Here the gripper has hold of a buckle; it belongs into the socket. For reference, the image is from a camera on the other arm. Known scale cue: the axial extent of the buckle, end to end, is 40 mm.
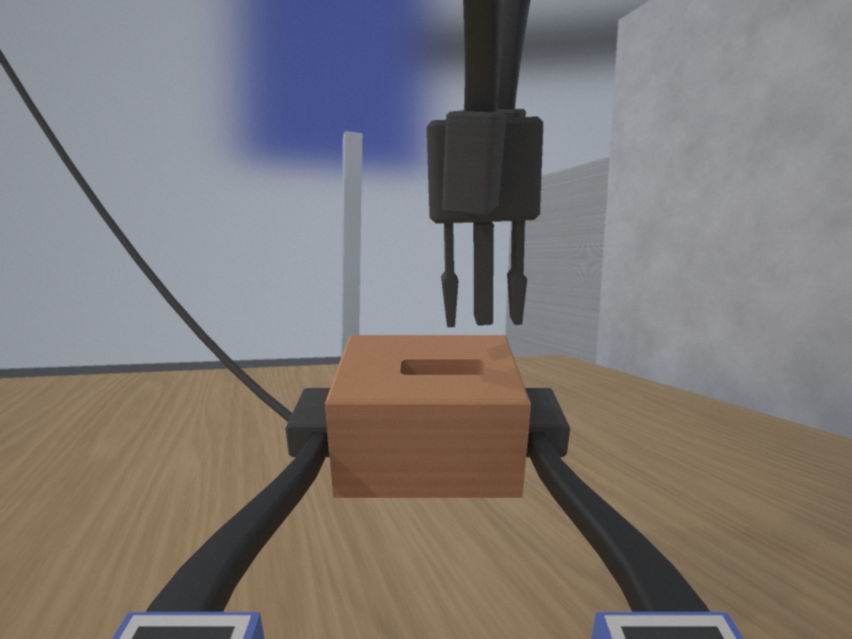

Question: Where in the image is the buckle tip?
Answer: (483, 321)

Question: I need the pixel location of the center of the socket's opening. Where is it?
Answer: (443, 366)

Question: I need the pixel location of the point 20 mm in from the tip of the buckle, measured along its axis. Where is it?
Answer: (483, 226)

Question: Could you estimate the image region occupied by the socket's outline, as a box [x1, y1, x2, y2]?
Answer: [399, 359, 487, 374]

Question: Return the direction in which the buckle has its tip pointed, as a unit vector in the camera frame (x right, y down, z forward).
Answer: [0.03, 0.95, 0.32]

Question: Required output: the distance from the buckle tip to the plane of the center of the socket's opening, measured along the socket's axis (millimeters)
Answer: 10.4 mm

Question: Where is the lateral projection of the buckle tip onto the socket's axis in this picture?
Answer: (443, 322)

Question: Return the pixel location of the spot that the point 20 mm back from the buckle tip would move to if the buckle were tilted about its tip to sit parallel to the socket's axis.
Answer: (487, 226)

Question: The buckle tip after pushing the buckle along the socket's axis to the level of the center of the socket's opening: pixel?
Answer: (481, 365)

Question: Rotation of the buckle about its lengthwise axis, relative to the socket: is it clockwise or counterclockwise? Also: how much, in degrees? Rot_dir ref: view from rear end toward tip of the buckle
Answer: Counterclockwise, 1°

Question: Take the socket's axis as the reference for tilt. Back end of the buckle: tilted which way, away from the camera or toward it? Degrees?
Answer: Away from the camera, 3°

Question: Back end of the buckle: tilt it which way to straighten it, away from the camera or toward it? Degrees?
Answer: Toward the camera, 3°

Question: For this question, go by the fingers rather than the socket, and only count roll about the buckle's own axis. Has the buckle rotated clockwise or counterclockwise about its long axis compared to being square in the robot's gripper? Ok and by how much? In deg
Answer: Counterclockwise, 20°

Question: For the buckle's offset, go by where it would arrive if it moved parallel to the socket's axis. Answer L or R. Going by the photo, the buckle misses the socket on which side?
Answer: R

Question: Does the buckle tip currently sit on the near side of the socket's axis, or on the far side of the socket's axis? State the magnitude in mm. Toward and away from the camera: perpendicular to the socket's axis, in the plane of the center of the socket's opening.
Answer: Far side, 1.3 mm

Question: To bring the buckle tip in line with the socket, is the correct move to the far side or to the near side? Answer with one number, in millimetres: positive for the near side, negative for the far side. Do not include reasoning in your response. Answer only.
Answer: 1.3

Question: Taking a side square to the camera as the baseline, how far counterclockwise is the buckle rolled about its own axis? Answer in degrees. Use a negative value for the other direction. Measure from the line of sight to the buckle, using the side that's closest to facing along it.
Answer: 7

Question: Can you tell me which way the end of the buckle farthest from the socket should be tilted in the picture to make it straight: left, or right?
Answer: Right

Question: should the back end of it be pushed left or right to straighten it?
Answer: right
